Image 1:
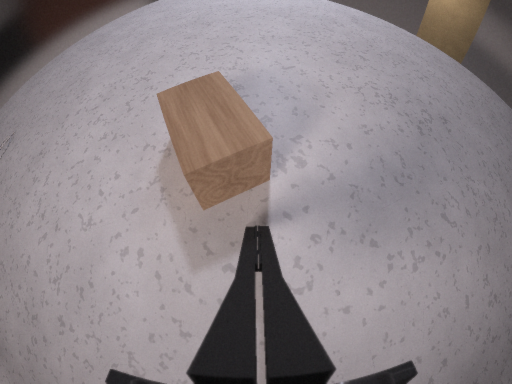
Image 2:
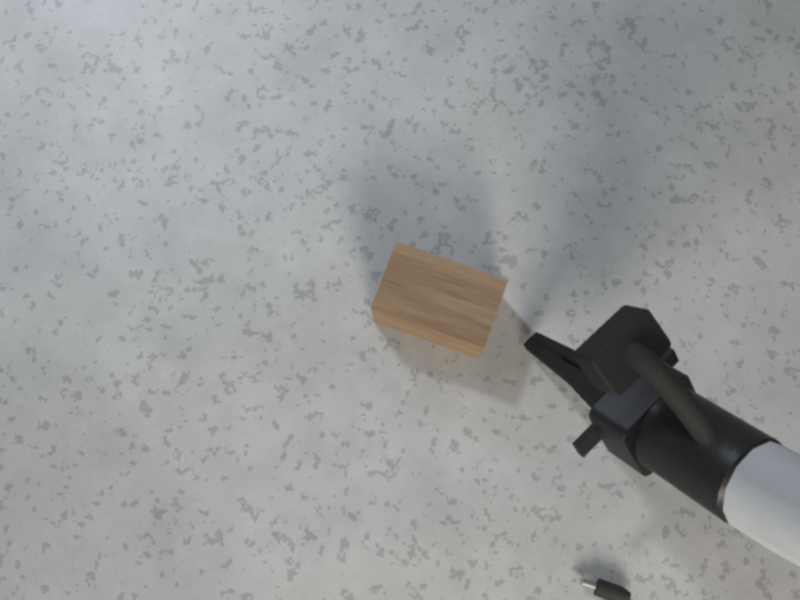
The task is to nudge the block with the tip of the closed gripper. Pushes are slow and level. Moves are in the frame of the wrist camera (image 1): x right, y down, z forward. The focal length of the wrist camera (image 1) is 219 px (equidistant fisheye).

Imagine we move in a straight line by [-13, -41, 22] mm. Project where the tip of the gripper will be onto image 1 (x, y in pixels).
[239, 166]

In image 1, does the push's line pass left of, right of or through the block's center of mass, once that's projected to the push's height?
Right of it

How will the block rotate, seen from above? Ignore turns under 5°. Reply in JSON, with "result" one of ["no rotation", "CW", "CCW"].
{"result": "CCW"}
